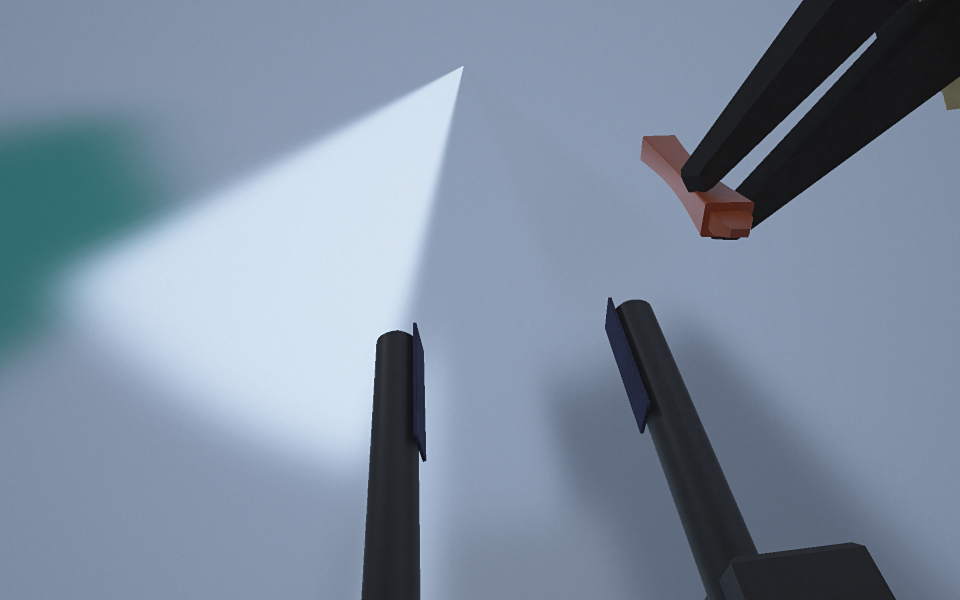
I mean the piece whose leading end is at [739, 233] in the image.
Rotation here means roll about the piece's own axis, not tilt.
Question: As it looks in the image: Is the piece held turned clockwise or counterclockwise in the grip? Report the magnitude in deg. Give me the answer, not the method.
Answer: 31.4° clockwise

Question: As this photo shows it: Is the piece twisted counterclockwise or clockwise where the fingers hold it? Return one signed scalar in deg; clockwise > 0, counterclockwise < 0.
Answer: 31.4
